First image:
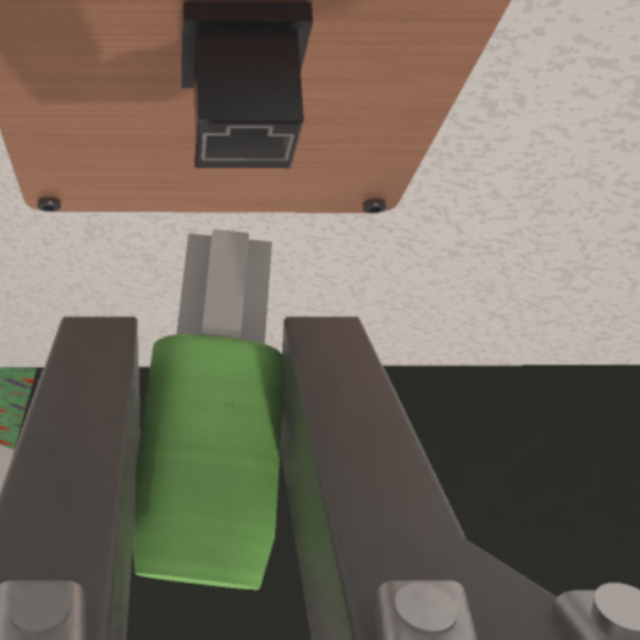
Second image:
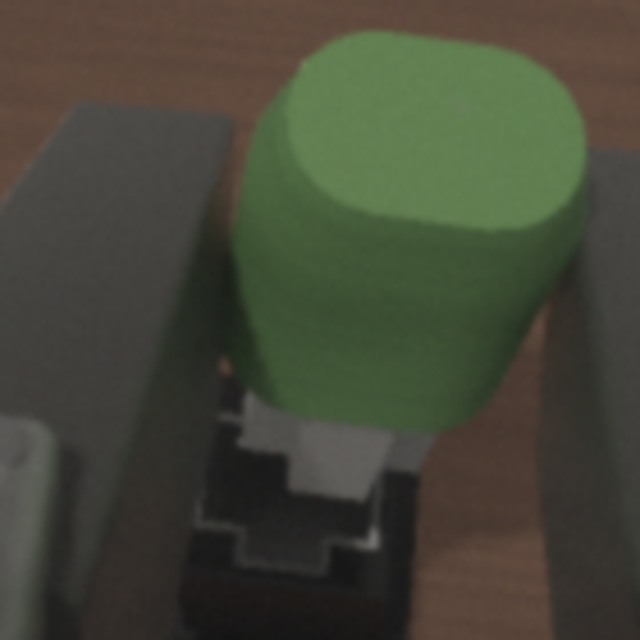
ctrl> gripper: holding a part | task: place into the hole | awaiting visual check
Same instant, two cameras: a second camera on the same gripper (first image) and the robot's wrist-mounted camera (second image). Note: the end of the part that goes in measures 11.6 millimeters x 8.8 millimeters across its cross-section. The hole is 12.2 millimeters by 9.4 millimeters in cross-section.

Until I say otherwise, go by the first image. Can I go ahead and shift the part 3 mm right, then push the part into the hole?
No. Tilt the part's back end 6° right, pivoting on its leading end. Then make that move, and push it straight in.
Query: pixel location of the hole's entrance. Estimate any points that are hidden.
(246, 147)
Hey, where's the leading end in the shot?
(229, 245)
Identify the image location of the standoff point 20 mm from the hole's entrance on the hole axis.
(251, 273)
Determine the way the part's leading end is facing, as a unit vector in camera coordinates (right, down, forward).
[0.11, -0.90, 0.43]
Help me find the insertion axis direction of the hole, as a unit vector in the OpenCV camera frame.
[0.00, -0.90, 0.43]
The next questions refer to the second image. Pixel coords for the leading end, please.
(332, 410)
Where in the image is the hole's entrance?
(289, 479)
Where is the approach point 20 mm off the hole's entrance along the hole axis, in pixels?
(286, 383)
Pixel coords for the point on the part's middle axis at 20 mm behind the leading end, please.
(372, 301)
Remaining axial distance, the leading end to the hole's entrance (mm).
16 mm
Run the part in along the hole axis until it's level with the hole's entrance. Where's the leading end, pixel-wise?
(331, 484)
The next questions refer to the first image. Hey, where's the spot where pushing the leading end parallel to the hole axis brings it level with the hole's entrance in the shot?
(226, 146)
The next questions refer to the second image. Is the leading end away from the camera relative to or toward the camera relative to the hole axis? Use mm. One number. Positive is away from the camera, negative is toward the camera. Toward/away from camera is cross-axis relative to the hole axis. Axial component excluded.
0
